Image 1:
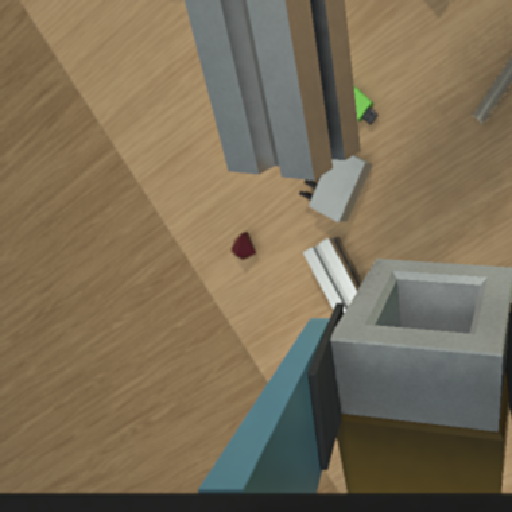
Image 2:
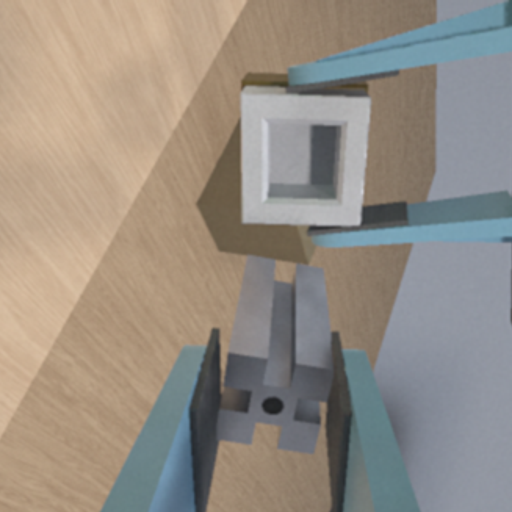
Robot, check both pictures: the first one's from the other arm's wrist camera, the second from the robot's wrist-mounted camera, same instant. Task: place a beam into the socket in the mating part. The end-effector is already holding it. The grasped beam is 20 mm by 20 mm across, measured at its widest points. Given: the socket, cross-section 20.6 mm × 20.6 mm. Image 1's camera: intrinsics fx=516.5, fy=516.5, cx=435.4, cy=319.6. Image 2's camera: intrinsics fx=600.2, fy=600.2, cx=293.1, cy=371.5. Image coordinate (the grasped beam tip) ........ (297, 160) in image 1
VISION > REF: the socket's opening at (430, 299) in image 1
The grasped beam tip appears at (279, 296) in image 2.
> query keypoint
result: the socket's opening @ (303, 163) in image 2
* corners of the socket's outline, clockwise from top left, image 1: (396, 273), (480, 279), (469, 329), (373, 321)
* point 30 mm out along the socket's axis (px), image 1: (425, 167)
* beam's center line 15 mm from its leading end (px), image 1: (283, 84)
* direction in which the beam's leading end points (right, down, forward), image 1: [0.03, 0.82, 0.57]
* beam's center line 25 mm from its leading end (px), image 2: (276, 339)
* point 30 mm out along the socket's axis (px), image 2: (305, 188)
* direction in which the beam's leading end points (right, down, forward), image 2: [0.00, -0.50, 0.86]
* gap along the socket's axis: 28.6 mm
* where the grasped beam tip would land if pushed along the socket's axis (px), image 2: (281, 260)
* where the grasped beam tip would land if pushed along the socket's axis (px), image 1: (318, 277)
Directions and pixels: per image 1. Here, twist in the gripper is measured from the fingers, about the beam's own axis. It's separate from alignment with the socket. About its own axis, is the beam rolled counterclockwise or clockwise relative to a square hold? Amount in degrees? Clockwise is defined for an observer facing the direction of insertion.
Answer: 9 degrees clockwise
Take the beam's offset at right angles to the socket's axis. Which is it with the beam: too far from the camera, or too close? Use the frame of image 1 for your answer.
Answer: Too far from the camera, 15.1 mm.
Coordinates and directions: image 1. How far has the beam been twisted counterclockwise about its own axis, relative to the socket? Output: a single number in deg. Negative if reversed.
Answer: -9
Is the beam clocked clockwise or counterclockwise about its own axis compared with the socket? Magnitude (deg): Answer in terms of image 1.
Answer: 9 degrees clockwise
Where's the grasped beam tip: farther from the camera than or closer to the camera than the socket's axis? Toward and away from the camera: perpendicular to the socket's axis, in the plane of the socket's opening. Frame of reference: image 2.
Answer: farther
